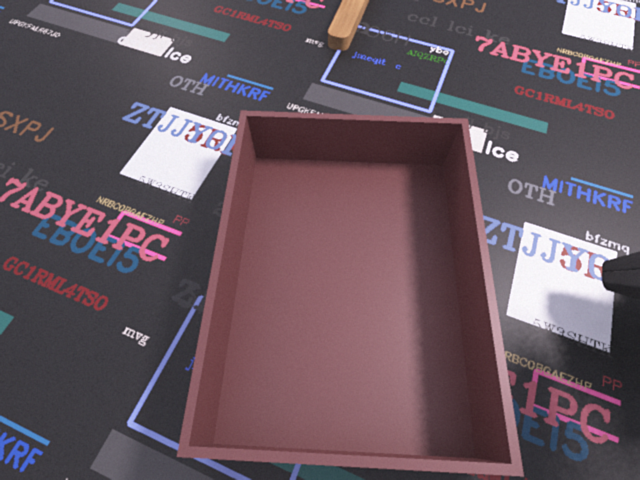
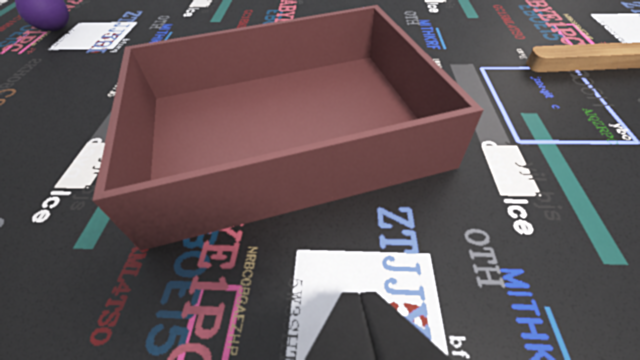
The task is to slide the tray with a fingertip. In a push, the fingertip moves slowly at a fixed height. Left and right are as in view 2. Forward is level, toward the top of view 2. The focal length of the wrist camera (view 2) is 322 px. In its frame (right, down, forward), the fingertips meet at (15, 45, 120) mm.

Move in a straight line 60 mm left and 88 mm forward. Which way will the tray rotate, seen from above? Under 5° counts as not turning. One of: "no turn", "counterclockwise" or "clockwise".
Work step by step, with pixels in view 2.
The push goes from (359, 301) to (237, 143).
In view 2, it goes mostly up.
The center of mass is at (283, 113). Projected to the push's height, it's at (281, 97).
The push's line passes left of the center of mass.
Pushing up, left of the center of mass, turns it clockwise.
Answer: clockwise
